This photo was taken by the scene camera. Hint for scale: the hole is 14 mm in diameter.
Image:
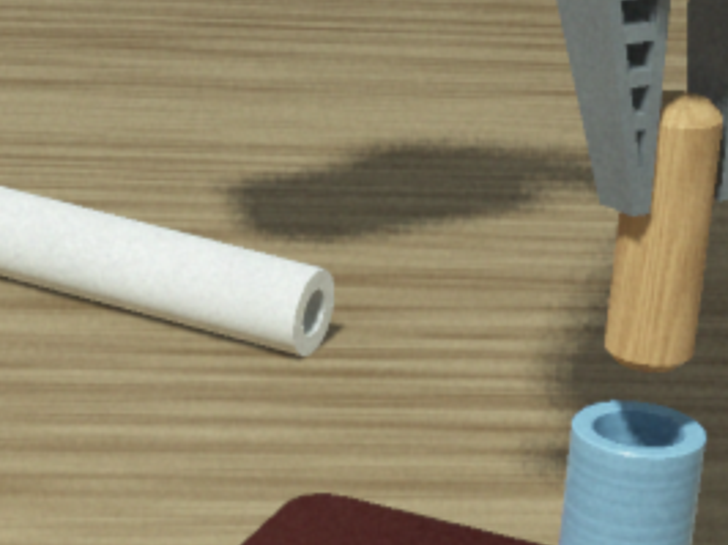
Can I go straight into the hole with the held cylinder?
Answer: Yes. It's lined up and straight, so slide it straight in.

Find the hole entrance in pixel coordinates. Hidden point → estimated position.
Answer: [639, 427]

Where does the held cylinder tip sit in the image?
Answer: [647, 360]

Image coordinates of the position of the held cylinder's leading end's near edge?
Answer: [646, 372]

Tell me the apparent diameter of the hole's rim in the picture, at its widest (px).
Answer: 93 px

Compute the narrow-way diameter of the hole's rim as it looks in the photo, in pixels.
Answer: 37 px

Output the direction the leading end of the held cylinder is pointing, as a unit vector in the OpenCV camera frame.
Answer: [-0.09, 0.90, 0.43]

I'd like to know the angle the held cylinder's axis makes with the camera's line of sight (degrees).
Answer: 68°

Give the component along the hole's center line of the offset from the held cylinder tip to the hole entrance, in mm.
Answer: 11 mm

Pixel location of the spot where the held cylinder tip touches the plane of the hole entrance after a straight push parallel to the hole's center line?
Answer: [639, 427]

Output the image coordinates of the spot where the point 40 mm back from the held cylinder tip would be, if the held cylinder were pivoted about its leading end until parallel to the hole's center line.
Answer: [679, 101]

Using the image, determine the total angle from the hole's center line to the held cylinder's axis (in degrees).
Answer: 0°
